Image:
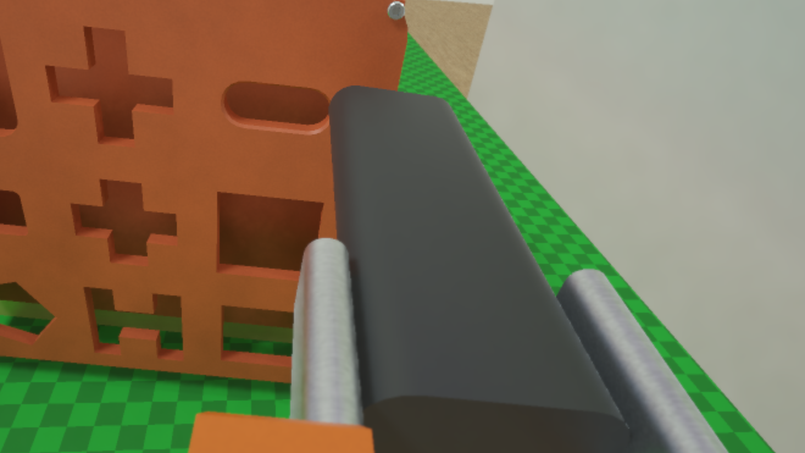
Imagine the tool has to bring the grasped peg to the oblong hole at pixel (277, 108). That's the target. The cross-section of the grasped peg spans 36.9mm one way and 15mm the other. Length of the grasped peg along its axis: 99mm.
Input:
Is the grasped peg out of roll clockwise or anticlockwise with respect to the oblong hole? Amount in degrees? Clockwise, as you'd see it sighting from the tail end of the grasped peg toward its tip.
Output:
3° clockwise
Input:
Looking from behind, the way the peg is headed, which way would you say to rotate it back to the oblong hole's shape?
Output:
Counterclockwise.
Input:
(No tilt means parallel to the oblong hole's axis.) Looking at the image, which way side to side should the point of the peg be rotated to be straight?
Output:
Right
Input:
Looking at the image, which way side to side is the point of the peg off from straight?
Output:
Left
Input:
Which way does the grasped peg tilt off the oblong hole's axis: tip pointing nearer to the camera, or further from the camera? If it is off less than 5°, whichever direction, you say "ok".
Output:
ok
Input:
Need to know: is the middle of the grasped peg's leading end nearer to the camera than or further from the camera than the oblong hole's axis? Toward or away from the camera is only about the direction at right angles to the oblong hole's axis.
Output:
nearer
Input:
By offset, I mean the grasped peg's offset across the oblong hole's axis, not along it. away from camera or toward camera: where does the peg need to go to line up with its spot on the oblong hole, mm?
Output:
away from camera, 10.8 mm
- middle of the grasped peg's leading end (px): [391, 114]
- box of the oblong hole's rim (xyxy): [224, 84, 330, 131]
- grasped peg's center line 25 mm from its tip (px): [404, 157]
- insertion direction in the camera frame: [0.03, -0.52, 0.86]
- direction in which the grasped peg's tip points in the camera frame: [0.00, -0.53, 0.85]
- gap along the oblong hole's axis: 28.7 mm
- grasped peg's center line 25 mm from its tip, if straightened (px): [401, 155]
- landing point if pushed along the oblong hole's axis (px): [382, 80]
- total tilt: 2°
